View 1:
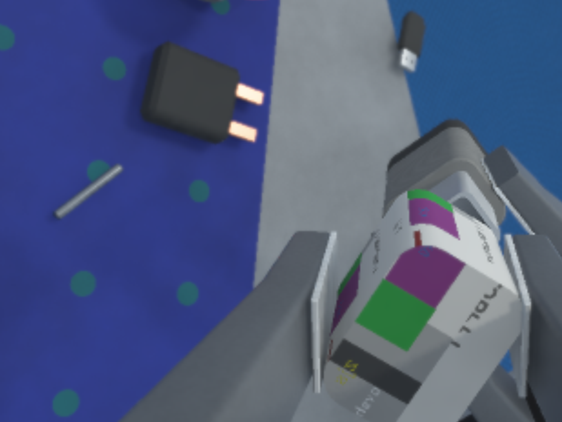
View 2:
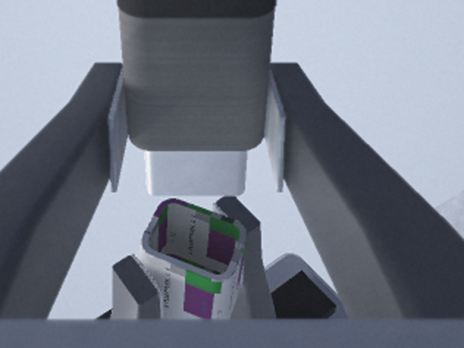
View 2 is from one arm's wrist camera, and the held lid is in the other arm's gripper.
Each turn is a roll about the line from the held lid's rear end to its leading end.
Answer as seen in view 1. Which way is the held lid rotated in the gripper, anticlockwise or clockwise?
clockwise
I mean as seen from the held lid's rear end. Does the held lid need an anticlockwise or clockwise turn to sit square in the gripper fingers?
anticlockwise
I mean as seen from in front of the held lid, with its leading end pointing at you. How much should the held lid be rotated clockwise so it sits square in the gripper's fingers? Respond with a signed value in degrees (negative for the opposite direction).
32
